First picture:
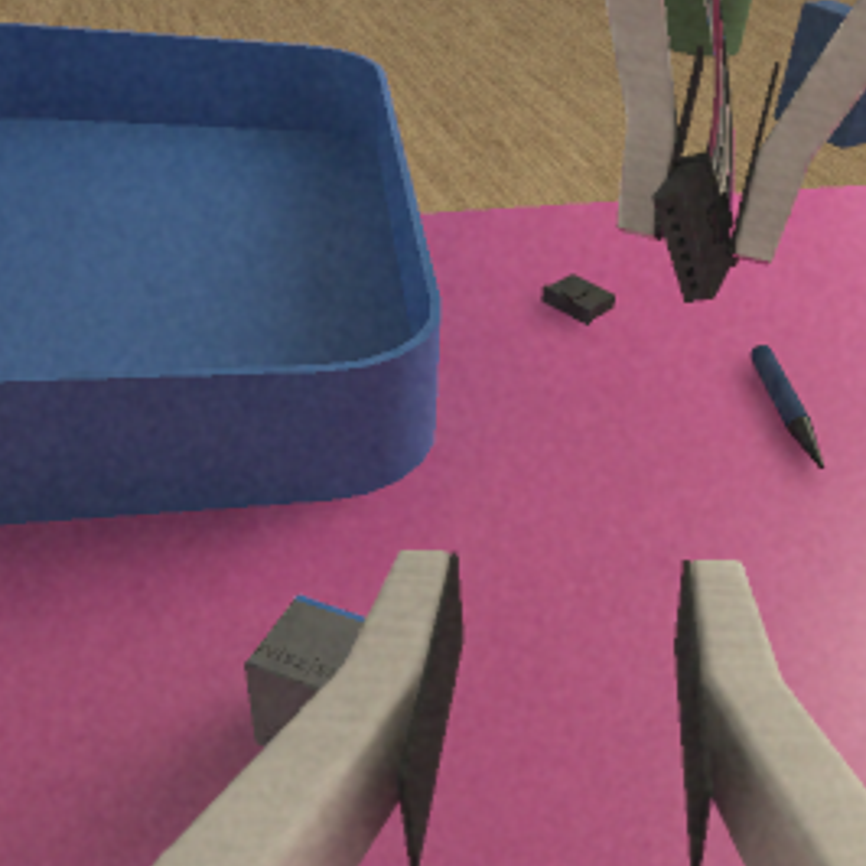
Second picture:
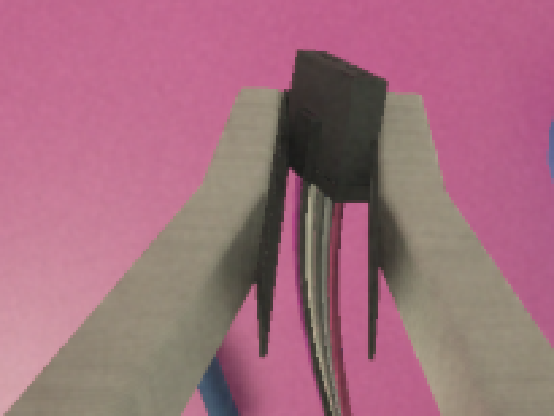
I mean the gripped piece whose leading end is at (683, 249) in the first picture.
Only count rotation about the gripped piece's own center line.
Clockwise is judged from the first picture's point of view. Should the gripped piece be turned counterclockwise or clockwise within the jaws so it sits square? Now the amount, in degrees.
clockwise, 28°
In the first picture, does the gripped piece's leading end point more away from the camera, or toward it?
toward
